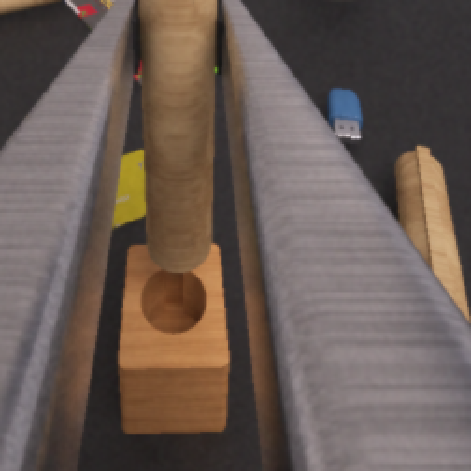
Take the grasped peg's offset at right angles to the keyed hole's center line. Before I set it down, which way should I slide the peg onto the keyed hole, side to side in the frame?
Left
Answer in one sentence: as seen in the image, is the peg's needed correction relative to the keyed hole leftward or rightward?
Its needed correction is leftward.
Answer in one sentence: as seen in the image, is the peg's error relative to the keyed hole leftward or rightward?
Its error is rightward.
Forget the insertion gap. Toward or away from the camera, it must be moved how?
Toward the camera
